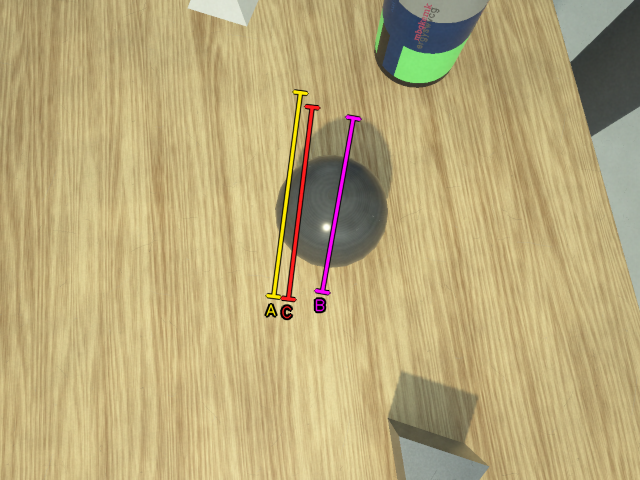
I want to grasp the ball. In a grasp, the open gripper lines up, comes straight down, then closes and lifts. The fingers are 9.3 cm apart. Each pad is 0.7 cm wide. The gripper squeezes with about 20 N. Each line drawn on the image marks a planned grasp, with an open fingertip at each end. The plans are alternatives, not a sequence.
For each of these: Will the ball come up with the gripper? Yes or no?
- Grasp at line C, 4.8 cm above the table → No
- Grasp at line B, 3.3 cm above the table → Yes
